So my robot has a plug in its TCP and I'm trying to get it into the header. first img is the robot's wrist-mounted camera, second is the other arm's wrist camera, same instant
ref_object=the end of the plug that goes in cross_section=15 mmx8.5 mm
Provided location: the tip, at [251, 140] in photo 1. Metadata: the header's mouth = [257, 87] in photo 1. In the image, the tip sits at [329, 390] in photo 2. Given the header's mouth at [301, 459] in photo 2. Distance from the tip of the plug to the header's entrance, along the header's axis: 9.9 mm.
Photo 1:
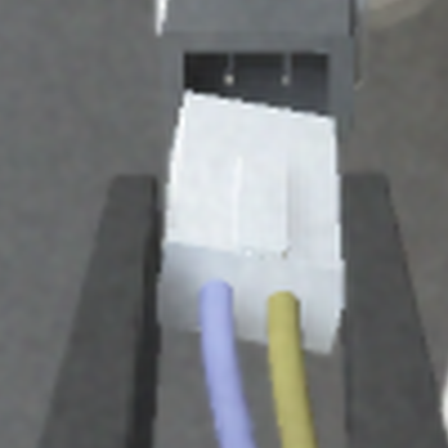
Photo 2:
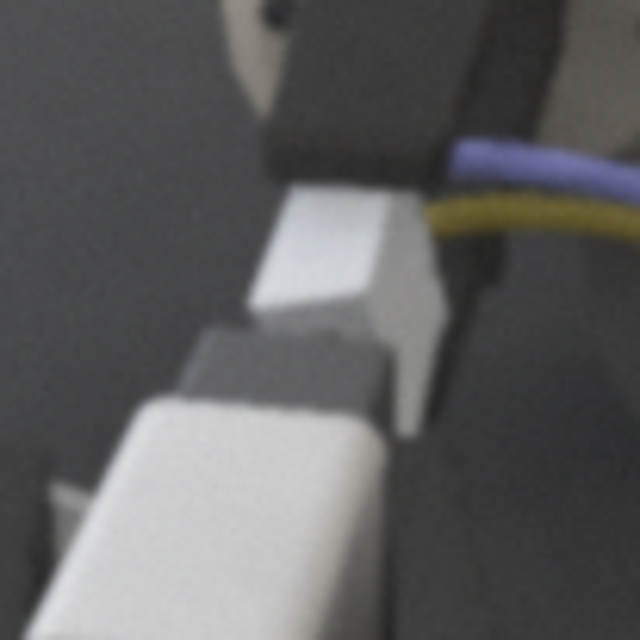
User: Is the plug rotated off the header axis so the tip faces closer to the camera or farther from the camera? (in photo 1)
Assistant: Farther
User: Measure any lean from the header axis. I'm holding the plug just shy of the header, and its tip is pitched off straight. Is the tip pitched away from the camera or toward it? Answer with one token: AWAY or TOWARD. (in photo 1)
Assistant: AWAY
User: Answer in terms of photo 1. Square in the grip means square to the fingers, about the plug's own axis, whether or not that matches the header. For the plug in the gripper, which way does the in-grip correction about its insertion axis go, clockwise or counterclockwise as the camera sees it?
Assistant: counterclockwise
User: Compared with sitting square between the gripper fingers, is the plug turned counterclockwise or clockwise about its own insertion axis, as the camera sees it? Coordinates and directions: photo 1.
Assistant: Clockwise
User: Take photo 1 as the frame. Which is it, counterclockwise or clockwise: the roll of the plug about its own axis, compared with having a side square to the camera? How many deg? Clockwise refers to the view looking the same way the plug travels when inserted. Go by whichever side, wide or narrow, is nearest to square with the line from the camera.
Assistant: Clockwise, 10.8 deg
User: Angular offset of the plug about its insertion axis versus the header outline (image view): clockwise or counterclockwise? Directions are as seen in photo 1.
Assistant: clockwise
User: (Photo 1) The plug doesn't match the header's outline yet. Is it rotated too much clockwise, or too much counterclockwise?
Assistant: It's rotated too much clockwise.
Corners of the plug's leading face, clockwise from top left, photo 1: [185, 90], [333, 117], [315, 188], [170, 162]
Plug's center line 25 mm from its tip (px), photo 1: [250, 278]
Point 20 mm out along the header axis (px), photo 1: [245, 197]
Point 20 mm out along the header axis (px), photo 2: [353, 325]
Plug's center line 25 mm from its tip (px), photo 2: [369, 253]
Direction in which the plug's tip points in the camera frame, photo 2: [-0.15, 0.46, -0.88]
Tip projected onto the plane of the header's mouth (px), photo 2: [302, 459]
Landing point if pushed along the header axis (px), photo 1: [257, 88]
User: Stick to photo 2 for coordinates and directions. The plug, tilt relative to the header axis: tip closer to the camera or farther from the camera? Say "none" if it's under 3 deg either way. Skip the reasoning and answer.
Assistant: Closer
